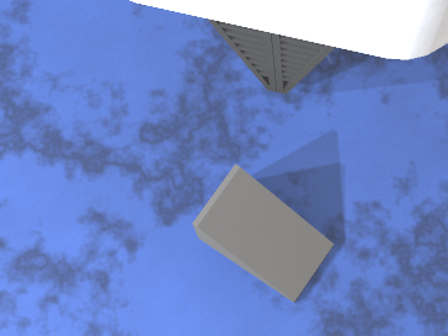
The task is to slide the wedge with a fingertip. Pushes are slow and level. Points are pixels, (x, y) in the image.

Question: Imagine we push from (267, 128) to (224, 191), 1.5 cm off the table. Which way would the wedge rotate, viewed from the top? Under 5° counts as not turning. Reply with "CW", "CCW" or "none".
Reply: CCW
